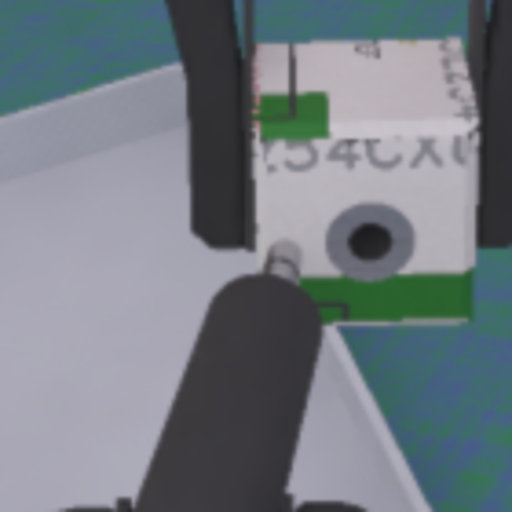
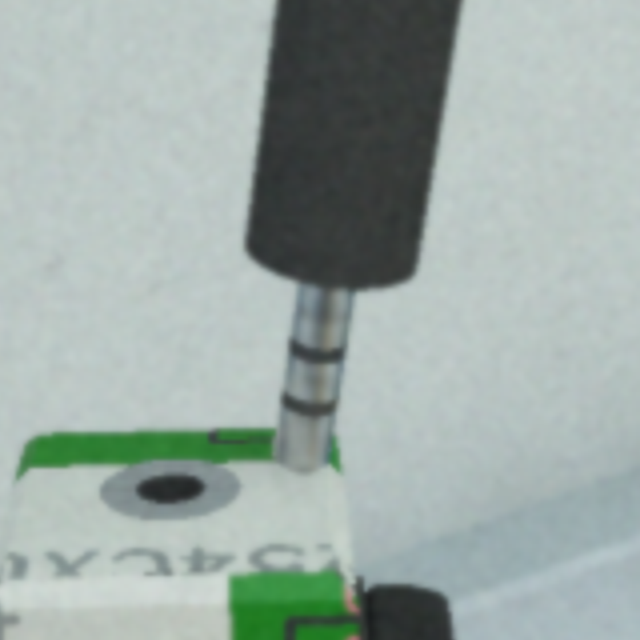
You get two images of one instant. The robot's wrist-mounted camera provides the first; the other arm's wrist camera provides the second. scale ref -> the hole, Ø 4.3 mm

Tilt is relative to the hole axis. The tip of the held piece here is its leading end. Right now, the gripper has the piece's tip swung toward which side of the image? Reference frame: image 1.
Right

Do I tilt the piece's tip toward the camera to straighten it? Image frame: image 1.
Yes.

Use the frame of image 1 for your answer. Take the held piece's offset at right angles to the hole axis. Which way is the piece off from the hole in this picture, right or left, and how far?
Left, 8 mm

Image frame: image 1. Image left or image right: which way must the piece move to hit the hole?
Image right
